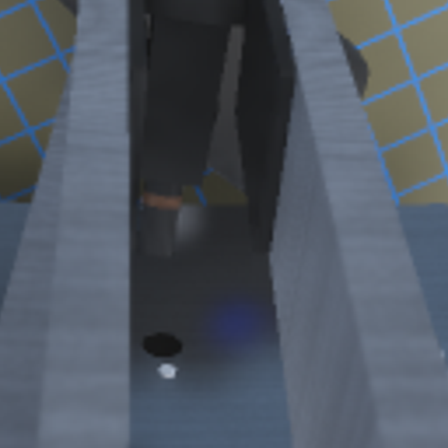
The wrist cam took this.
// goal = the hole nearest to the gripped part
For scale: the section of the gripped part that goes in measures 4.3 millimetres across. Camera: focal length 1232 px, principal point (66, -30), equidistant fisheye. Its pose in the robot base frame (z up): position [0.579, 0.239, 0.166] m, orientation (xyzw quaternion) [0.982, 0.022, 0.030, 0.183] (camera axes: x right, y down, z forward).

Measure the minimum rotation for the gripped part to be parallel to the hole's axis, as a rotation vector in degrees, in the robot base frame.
[18, 0, 6]
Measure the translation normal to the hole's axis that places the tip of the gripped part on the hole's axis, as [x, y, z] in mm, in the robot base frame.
[3.1, 0.0, -4.2]
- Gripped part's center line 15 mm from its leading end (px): (174, 121)
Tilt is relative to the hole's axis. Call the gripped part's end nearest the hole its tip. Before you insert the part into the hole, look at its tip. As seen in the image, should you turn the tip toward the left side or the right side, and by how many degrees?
The right side, 3 degrees
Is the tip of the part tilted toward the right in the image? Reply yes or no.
no
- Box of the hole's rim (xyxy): [142, 332, 181, 356]
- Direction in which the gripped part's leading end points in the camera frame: [-0.15, 0.99, 0.04]
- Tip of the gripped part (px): (153, 252)
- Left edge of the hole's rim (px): (142, 342)
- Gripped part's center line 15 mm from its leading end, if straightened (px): (165, 135)
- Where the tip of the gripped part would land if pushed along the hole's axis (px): (140, 366)
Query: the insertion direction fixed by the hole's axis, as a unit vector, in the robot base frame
[0.00, -1.00, 0.00]
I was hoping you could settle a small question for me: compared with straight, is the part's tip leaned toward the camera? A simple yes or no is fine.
Yes
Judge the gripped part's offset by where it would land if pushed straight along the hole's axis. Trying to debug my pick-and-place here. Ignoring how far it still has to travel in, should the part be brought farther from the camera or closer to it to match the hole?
Farther
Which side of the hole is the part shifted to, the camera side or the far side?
The camera side, 4.7 mm.
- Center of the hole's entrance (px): (161, 344)
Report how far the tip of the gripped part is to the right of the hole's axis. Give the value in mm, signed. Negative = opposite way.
-2.3
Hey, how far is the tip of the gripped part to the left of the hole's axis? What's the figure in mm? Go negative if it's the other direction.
+2.3
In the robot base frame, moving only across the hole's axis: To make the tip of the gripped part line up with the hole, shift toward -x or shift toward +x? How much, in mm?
3.1 mm +x
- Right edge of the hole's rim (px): (181, 346)
